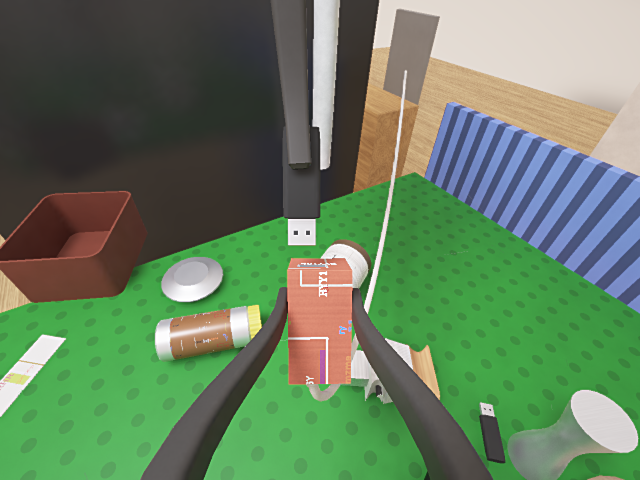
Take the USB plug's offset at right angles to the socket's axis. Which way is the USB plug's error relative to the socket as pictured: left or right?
Left
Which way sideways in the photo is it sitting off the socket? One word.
left
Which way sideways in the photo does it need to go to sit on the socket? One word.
right
